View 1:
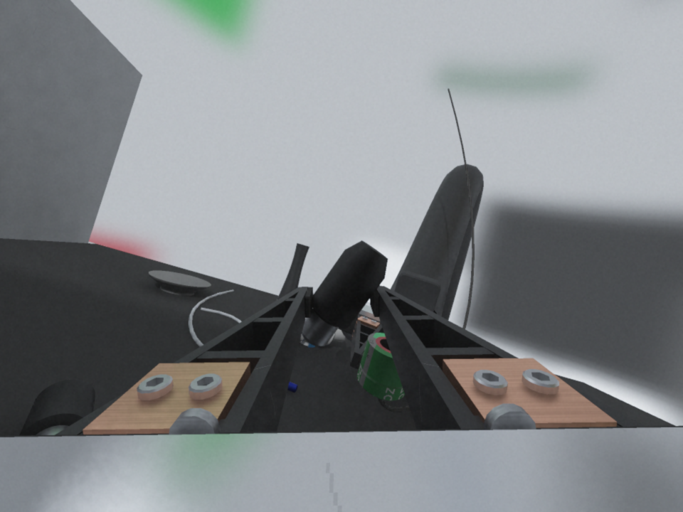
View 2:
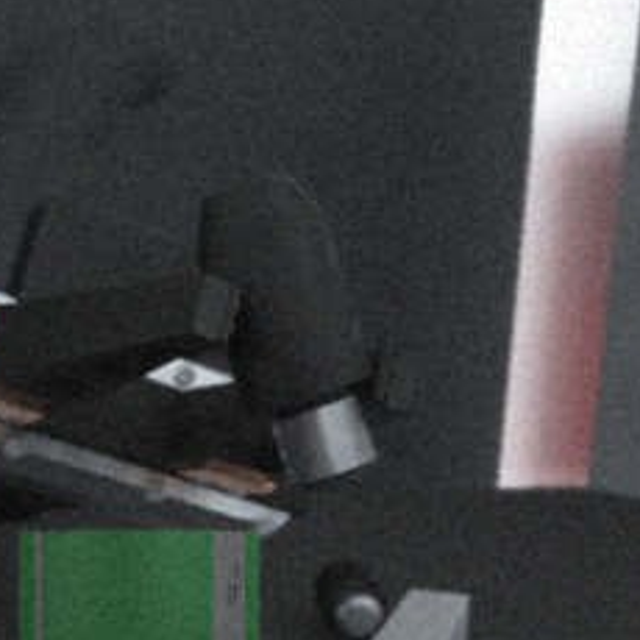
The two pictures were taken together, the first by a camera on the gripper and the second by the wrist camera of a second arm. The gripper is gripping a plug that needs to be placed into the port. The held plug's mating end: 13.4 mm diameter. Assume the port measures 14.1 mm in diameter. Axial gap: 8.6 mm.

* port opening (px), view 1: [392, 345]
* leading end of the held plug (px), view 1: [311, 338]
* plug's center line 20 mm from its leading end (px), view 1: [337, 301]
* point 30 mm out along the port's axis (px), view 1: [408, 294]
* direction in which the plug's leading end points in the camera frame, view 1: [-0.57, 0.81, 0.14]
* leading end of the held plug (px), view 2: [336, 482]
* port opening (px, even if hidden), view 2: [138, 532]
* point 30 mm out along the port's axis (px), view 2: [138, 271]
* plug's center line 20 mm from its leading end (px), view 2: [297, 357]
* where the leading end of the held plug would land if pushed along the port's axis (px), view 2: [336, 537]
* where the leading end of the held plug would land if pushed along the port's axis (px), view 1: [306, 356]

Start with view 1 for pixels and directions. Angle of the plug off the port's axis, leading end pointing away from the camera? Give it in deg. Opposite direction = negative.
-4

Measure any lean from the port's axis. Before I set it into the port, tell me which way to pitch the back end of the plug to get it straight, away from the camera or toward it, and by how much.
Toward the camera by 4°

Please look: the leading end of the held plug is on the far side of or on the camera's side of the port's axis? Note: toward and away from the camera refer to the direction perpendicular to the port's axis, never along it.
camera's side

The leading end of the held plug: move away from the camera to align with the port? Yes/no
yes

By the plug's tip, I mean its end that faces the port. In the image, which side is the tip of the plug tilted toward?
Left

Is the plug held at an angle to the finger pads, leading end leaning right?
no
